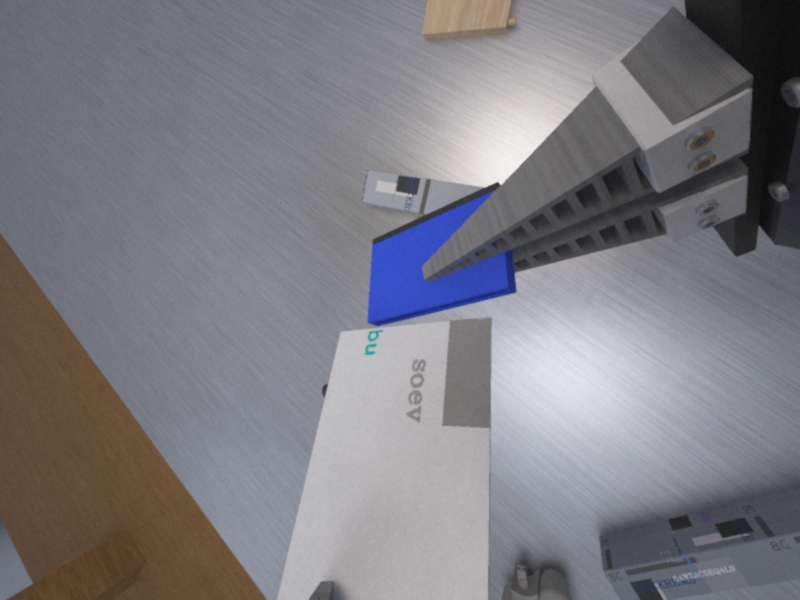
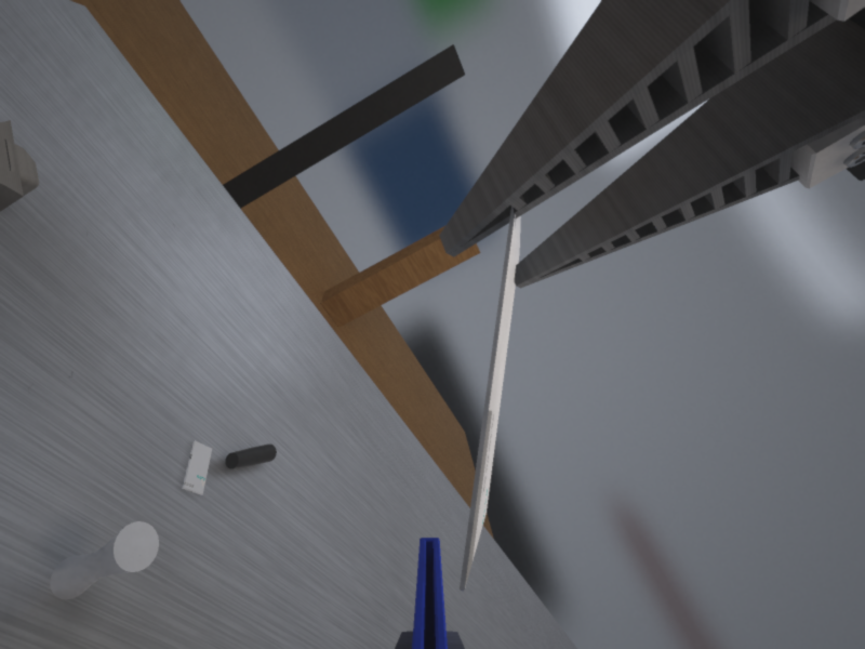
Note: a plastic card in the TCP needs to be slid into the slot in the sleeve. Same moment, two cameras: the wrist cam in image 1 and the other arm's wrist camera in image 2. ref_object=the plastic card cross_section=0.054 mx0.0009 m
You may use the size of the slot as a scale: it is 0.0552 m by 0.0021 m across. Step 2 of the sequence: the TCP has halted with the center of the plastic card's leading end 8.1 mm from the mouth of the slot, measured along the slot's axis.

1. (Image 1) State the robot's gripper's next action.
Swing the plastic card's back end 5.8° right and 7.7° away from the camera, pivoting on its tip. Turn it 12.3° counterclockwise, as seen from its back end. Shift the plastic card 8 mm right and 8 mm away from the camera. Then push it straight in.
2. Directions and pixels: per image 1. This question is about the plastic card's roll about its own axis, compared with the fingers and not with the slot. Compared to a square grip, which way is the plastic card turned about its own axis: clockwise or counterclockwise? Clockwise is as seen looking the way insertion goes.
counterclockwise
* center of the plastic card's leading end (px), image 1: (408, 325)
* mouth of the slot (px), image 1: (432, 310)
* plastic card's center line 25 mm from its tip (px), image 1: (397, 403)
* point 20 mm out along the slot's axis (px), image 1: (432, 367)
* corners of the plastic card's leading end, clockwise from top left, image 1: (344, 331), (486, 316), (487, 318), (345, 332)
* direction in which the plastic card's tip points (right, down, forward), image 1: [0.14, -0.86, 0.48]
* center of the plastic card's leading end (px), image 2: (476, 541)
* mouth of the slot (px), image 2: (429, 582)
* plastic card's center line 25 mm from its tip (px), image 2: (490, 433)
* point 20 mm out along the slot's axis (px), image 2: (429, 489)
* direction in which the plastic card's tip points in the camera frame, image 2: [-0.17, 0.97, -0.20]
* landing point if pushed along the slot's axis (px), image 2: (477, 579)
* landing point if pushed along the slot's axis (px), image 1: (408, 302)
